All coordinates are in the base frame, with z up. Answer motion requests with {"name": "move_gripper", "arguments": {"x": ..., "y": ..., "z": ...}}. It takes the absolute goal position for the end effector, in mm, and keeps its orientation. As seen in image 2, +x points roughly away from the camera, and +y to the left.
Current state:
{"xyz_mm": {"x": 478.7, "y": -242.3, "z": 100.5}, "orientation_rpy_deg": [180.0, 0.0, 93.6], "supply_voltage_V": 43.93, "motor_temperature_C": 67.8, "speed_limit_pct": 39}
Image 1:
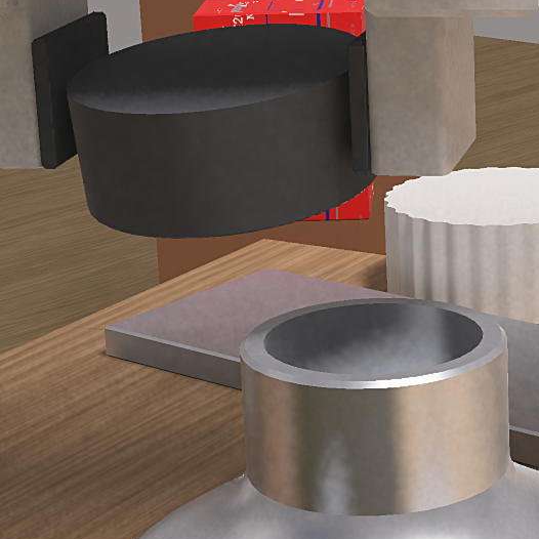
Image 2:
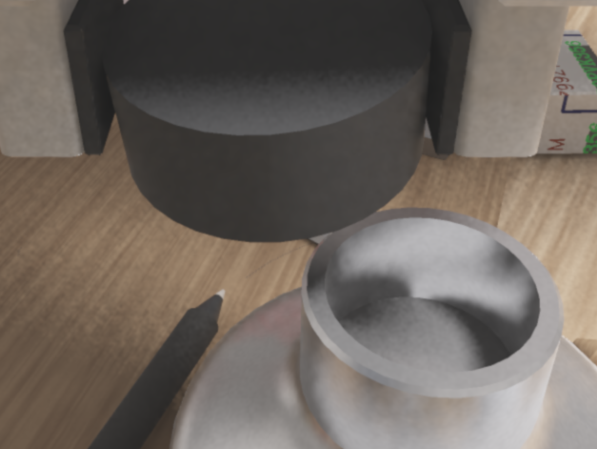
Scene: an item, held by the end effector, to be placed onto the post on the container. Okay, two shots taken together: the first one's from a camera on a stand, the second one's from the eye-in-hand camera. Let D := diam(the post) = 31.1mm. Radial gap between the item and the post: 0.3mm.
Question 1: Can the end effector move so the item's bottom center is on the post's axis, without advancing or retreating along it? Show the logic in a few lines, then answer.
Now at {"x": 478.7, "y": -242.3, "z": 100.5}
Move by {"x": -8.9, "y": -19.3, "z": 0.0}
x: 478.7 - 8.9 = 469.8
y: -242.3 - 19.3 = -261.6
z: 100.5 + 0.0 = 100.5
Answer: {"name": "move_gripper", "arguments": {"x": 469.8, "y": -261.6, "z": 100.5}}

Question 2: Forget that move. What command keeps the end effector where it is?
{"name": "move_gripper", "arguments": {"x": 478.7, "y": -242.3, "z": 100.5}}
